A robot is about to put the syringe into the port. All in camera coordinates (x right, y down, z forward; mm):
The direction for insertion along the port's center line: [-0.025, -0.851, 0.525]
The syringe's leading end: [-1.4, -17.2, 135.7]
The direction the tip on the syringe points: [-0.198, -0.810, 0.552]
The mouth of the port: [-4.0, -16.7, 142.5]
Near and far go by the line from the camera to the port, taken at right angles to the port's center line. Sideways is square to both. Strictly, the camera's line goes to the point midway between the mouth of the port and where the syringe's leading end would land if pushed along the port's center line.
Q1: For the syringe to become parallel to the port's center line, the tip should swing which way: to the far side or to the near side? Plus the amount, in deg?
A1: 3 degrees to the near side
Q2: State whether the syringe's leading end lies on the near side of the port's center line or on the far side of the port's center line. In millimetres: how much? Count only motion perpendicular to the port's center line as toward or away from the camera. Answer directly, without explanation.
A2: 6.0 mm to the near side
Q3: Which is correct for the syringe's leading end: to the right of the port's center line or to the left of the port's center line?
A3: Right
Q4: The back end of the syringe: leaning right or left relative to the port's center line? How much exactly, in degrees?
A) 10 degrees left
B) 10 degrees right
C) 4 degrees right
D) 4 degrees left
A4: B
